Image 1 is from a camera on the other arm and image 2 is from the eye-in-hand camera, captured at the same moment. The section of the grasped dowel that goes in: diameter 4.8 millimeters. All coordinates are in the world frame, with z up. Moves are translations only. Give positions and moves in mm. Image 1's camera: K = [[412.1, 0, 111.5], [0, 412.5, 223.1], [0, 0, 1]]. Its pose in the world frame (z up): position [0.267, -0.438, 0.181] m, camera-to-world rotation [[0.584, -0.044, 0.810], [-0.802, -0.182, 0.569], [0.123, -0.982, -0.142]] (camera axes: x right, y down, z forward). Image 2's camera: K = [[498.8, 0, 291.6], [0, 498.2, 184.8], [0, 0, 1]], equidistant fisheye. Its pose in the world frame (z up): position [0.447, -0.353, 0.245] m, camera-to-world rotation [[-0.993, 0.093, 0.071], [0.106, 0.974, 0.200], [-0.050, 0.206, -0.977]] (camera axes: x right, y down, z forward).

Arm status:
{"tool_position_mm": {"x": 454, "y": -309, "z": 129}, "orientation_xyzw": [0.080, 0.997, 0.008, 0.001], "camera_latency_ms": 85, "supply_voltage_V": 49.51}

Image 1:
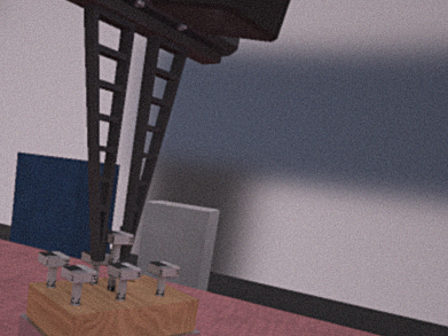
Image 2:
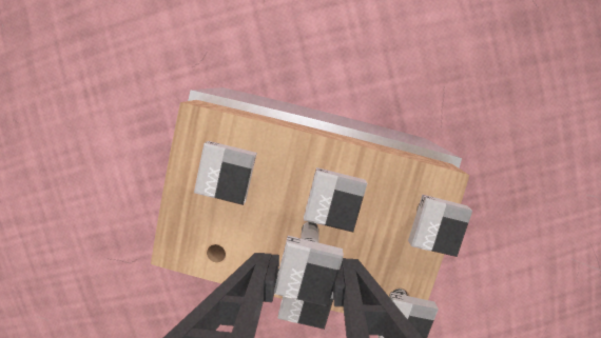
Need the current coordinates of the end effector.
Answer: {"x": 454, "y": -309, "z": 129}

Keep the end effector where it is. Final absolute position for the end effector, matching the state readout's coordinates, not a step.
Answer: {"x": 454, "y": -309, "z": 129}

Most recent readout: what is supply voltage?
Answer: 49.51 V

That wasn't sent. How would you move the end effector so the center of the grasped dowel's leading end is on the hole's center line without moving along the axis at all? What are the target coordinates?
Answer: {"x": 482, "y": -304, "z": 129}
